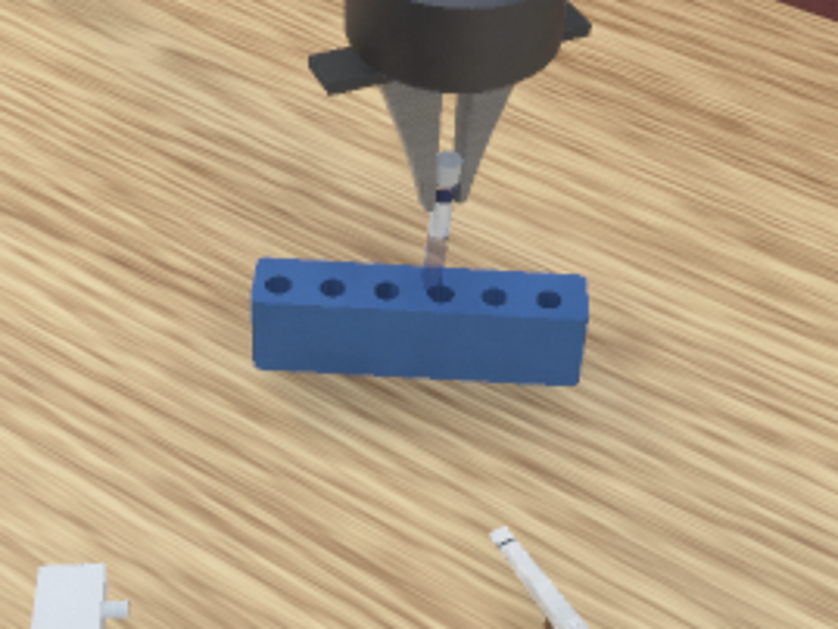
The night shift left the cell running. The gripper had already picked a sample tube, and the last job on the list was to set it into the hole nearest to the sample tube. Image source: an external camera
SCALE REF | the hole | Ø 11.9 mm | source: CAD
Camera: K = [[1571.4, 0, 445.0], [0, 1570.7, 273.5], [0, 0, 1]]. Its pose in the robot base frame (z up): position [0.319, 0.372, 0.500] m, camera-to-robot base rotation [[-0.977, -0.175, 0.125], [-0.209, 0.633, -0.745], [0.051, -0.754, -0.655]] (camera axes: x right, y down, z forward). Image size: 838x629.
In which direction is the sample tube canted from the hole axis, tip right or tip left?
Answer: left

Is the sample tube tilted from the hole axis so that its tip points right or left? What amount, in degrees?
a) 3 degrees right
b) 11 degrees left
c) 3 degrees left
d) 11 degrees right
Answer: c

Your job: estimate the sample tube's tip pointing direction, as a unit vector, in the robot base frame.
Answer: [0.07, -0.08, -0.99]

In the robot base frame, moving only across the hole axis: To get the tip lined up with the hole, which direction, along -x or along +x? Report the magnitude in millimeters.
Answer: 4.5 mm -x

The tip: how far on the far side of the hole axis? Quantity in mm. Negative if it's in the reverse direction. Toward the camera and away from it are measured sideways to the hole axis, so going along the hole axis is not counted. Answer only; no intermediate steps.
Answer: -1.2

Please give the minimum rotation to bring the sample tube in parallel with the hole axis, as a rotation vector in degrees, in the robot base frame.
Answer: [5, 4, 0]

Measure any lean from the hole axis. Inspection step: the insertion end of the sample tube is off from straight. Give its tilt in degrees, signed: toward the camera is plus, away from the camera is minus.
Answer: -5°

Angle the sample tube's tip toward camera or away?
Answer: toward

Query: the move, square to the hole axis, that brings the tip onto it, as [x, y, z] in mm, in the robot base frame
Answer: [-4.5, -2.1, 0.0]

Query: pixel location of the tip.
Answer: (429, 294)

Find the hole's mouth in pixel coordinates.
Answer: (440, 294)

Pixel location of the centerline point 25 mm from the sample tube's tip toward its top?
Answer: (435, 254)

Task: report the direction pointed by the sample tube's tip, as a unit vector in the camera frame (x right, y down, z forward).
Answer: [-0.10, 0.68, 0.72]

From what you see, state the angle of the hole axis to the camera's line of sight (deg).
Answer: 48

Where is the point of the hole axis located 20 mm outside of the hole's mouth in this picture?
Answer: (443, 259)

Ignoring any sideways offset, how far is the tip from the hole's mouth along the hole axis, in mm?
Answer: 0.5 mm

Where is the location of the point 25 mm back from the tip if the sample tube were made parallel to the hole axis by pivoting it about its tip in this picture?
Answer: (432, 250)

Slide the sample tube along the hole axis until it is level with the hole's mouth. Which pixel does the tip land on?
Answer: (429, 295)
